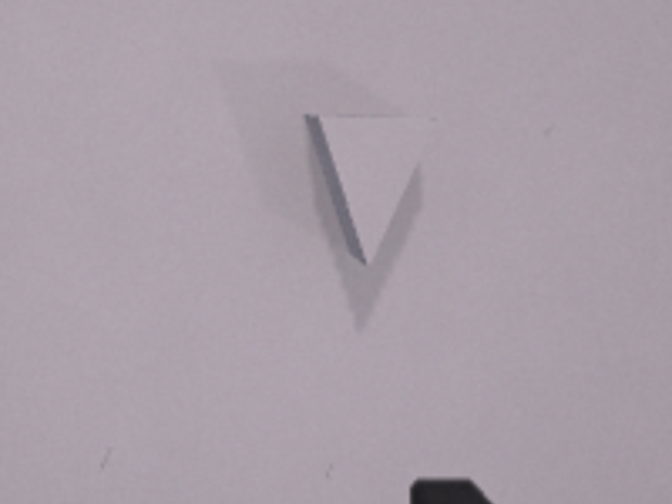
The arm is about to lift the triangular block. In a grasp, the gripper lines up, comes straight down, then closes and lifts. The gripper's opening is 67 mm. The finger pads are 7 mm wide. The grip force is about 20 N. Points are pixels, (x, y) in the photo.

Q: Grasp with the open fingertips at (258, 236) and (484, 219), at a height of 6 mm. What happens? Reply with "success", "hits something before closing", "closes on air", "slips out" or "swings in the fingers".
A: success
